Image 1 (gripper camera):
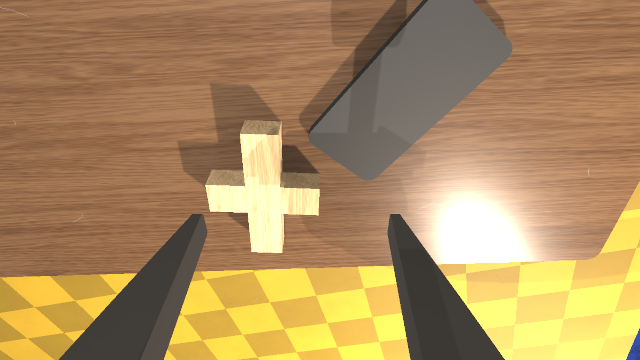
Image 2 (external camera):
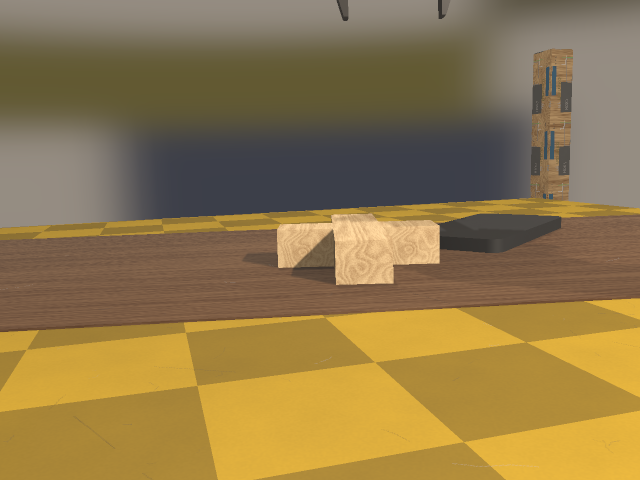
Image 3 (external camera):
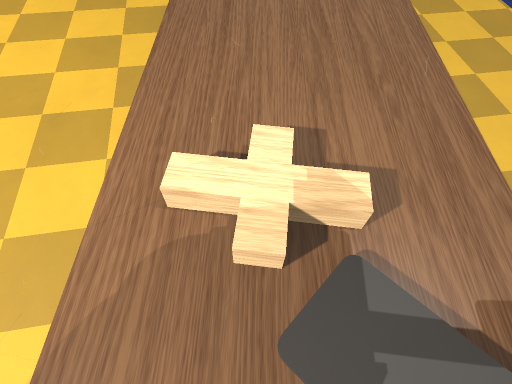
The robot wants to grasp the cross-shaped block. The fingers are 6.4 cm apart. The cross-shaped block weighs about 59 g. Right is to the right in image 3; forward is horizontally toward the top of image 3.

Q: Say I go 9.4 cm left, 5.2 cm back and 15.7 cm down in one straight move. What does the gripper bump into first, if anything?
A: The table
